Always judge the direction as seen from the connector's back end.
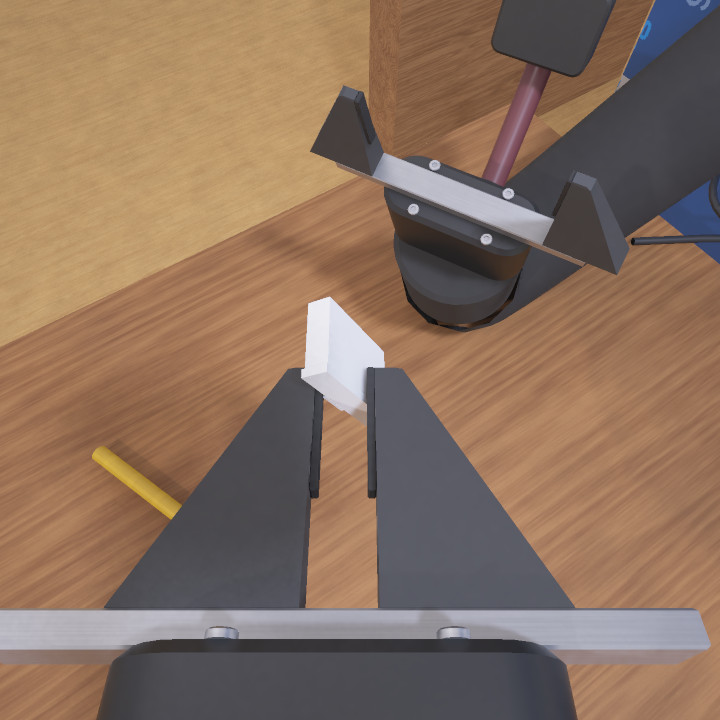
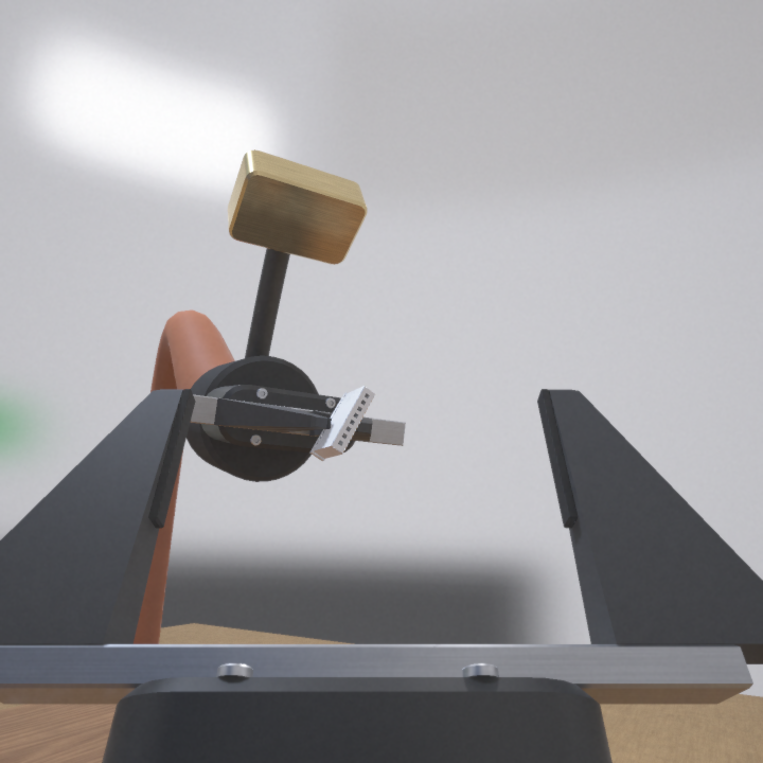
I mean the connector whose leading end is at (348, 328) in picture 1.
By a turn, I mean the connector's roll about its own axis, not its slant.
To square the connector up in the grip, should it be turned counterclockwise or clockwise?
Clockwise
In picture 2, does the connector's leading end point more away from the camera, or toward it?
Toward
